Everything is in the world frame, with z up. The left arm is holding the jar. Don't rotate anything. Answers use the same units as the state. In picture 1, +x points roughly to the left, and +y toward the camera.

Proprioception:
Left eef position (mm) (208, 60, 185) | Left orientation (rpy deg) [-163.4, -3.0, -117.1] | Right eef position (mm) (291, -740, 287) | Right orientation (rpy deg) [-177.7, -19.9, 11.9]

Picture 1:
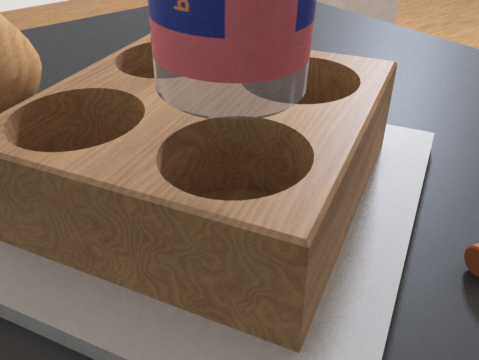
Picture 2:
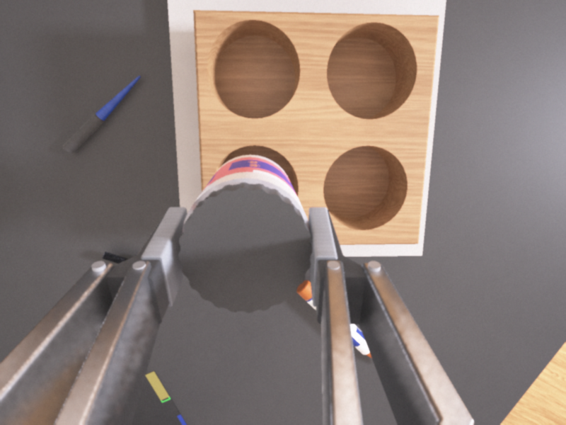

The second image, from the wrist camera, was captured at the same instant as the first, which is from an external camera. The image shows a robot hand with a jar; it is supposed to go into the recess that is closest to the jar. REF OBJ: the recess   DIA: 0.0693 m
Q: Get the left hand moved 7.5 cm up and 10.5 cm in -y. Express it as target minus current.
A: (0, -105, 75)

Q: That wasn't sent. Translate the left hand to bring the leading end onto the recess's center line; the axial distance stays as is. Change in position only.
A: (-1, -2, 0)
